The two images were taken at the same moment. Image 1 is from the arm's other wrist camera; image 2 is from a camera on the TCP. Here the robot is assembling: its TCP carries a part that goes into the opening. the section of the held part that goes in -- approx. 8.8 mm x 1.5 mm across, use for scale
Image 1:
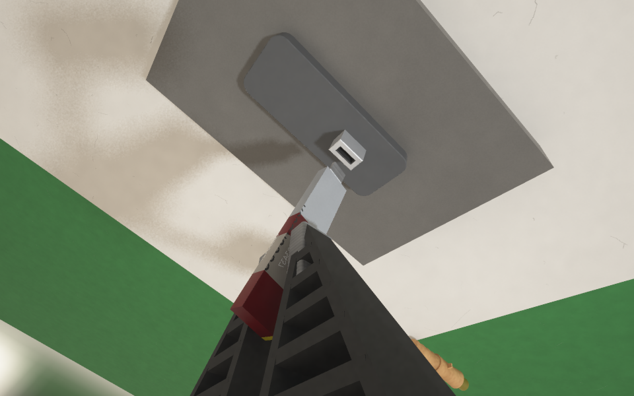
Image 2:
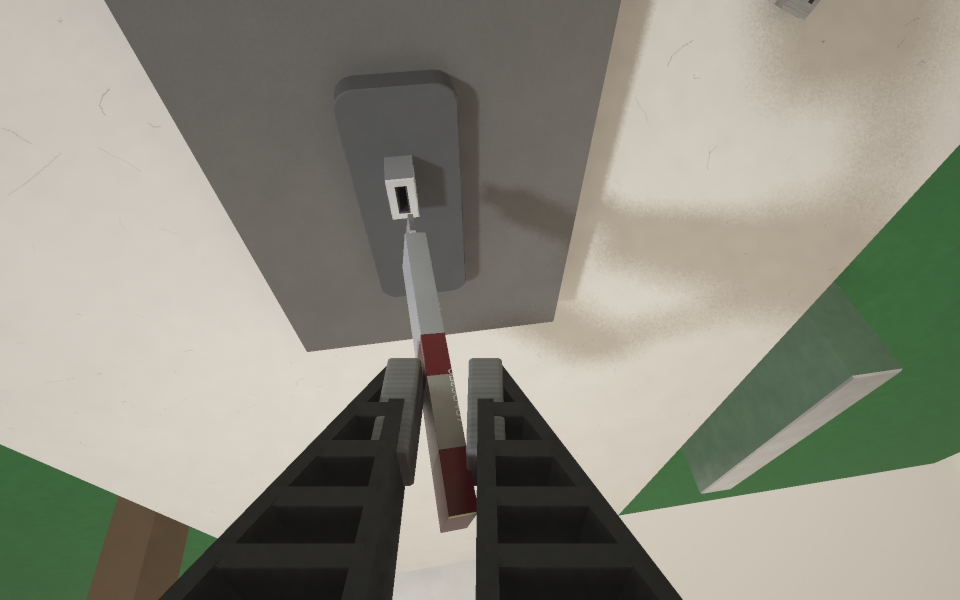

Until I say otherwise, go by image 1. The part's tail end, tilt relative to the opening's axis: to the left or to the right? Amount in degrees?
left, 3 degrees

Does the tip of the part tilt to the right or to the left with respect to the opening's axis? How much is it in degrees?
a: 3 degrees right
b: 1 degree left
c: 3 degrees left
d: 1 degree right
a

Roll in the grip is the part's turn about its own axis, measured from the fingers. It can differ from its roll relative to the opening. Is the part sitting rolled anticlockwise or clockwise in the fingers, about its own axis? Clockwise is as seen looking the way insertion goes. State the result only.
clockwise
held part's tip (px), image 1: (339, 168)

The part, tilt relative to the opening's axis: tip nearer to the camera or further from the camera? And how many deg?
nearer, 2 degrees
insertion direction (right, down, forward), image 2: [-0.15, -0.79, 0.60]
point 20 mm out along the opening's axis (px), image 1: (337, 175)
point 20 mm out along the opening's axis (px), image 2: (405, 244)

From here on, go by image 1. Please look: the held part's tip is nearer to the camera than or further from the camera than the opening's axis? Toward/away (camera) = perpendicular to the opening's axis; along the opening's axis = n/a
further

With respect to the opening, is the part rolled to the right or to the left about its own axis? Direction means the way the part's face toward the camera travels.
right

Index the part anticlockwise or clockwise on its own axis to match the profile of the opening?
anticlockwise
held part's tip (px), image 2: (409, 224)
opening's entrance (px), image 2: (402, 200)
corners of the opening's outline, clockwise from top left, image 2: (396, 188), (405, 187), (409, 211), (400, 212)
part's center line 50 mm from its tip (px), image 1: (300, 238)
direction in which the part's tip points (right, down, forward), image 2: [-0.20, -0.80, 0.56]
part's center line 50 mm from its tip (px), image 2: (433, 368)
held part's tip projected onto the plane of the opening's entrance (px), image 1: (343, 157)
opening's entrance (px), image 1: (345, 155)
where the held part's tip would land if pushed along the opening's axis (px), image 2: (407, 199)
